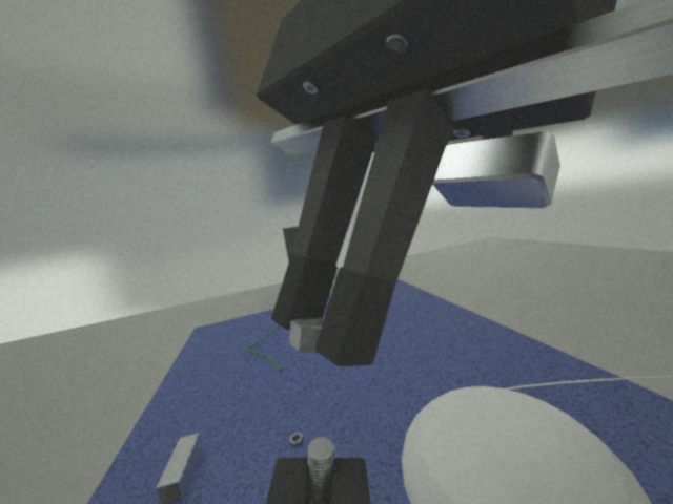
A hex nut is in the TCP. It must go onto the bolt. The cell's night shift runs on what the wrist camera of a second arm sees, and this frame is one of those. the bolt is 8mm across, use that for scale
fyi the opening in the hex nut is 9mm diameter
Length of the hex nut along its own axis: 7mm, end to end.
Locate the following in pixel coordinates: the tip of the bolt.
[320, 447]

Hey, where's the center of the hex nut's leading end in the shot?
[314, 346]

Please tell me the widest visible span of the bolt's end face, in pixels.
26 px

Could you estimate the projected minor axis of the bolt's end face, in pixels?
23 px

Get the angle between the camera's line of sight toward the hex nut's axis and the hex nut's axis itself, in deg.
73°

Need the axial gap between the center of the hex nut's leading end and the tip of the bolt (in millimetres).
30.5 mm

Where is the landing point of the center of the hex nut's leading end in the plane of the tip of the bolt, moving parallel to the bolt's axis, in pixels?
[314, 435]

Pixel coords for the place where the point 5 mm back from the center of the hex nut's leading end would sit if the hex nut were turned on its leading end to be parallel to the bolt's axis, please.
[314, 330]

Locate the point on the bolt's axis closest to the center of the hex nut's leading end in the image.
[321, 353]

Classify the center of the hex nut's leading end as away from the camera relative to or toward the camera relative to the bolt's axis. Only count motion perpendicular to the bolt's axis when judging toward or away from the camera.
Away

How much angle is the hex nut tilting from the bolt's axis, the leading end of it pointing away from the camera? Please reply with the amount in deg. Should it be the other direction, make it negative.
-12

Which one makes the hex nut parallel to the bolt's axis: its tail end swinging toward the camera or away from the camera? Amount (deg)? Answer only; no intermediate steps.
Toward, 12°
